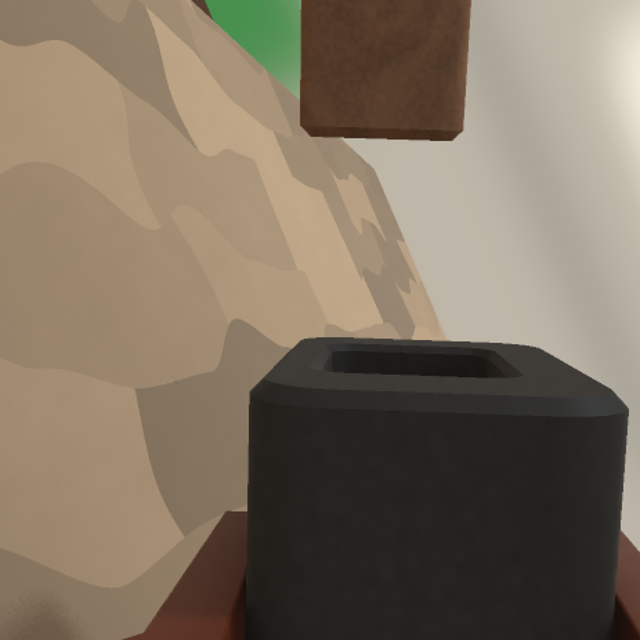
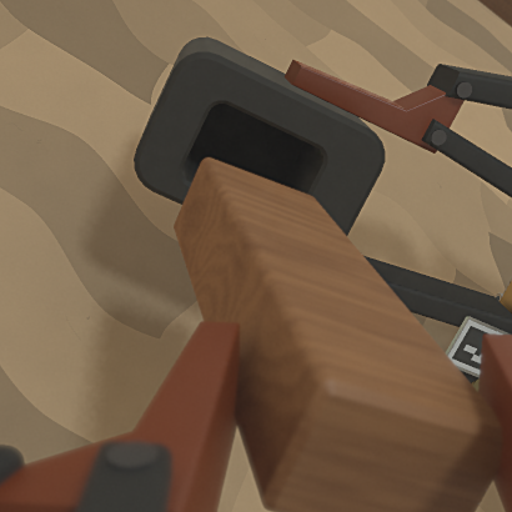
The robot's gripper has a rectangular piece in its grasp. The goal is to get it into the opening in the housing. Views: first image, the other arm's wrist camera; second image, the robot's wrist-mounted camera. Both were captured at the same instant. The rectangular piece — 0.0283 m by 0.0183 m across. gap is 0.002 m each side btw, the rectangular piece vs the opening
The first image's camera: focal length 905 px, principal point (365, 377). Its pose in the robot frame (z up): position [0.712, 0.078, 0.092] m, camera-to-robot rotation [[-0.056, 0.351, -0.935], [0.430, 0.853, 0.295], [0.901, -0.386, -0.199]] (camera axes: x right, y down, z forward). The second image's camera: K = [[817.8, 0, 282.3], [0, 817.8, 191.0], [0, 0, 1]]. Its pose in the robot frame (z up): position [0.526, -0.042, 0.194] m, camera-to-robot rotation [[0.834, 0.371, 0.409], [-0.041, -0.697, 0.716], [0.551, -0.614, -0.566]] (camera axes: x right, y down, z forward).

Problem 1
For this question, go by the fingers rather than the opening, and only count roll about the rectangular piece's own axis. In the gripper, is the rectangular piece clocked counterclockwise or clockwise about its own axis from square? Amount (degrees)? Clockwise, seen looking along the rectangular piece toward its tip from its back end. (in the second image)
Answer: Clockwise, 24 deg
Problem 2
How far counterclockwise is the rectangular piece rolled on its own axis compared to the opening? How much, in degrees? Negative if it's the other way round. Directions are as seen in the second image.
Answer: 2
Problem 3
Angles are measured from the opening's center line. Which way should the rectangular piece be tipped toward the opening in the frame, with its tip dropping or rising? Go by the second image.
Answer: dropping
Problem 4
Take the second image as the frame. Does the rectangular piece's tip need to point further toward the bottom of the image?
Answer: Yes
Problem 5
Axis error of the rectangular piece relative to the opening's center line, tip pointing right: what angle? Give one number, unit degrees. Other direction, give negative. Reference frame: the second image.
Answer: -9
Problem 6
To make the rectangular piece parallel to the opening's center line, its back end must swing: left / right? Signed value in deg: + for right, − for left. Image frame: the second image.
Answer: -9
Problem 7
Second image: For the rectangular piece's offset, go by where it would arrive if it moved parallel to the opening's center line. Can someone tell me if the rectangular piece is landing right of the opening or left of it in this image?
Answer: It's landing left of it.
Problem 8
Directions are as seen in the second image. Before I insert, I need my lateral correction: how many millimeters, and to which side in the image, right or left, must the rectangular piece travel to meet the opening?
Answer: 3.5 mm, right
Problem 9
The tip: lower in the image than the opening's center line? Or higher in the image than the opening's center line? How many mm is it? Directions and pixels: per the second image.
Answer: Lower, 4.3 mm
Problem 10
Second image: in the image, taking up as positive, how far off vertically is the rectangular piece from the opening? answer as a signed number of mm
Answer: -4.3 mm
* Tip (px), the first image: (378, 134)
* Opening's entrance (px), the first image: (412, 358)
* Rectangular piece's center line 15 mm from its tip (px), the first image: (382, 5)
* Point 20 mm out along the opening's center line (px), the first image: (419, 199)
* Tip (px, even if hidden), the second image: (244, 212)
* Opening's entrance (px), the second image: (253, 165)
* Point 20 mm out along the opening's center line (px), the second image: (258, 184)
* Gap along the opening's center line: 27.9 mm
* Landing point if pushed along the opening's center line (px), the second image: (240, 182)
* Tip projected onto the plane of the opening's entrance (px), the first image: (370, 355)
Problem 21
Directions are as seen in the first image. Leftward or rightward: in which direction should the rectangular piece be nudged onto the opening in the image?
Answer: Rightward
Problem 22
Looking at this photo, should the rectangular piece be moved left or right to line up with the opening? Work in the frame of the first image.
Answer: It should be moved right.
